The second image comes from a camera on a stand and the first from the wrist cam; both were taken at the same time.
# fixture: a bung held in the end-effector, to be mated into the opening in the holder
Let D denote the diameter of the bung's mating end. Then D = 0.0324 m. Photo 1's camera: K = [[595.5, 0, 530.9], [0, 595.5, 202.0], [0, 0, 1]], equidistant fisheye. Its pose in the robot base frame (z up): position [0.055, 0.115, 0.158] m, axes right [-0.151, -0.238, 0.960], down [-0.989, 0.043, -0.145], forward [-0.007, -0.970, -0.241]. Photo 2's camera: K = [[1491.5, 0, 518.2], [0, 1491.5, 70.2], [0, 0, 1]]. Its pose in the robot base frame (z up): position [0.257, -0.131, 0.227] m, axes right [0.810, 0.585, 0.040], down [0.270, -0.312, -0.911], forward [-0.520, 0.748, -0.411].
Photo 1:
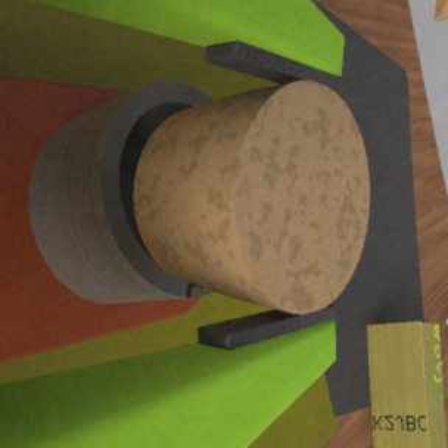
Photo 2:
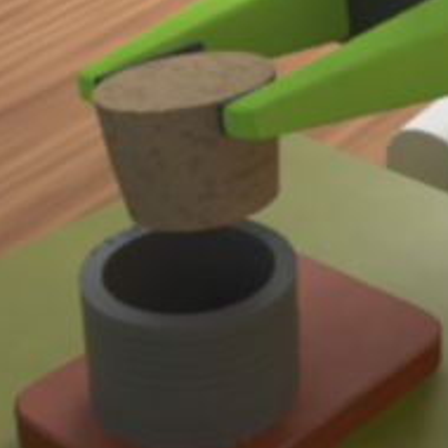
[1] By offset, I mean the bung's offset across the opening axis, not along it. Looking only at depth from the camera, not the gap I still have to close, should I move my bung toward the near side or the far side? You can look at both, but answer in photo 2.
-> Toward the near side.
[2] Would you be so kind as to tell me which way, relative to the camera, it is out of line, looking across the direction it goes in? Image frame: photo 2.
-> Away from the camera
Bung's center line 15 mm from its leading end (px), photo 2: [192, 127]
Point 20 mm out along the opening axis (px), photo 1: [263, 168]
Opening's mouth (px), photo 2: [189, 267]
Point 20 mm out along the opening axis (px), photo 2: [184, 175]
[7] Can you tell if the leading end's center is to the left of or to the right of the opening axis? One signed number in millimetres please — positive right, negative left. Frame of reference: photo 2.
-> 4
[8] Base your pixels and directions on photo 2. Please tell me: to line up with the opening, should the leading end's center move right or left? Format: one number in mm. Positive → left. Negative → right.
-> 4
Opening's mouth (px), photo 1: [186, 187]
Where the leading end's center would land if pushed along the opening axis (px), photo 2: [207, 247]
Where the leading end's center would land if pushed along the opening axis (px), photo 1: [160, 203]
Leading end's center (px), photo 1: [198, 194]
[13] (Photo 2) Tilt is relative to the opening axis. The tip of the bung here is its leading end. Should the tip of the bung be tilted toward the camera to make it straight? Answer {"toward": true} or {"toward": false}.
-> {"toward": false}
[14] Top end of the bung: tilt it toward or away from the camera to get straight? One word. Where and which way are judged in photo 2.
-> toward
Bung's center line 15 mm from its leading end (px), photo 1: [263, 196]
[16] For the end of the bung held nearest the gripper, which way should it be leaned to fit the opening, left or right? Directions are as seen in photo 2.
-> right
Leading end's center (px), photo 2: [204, 200]
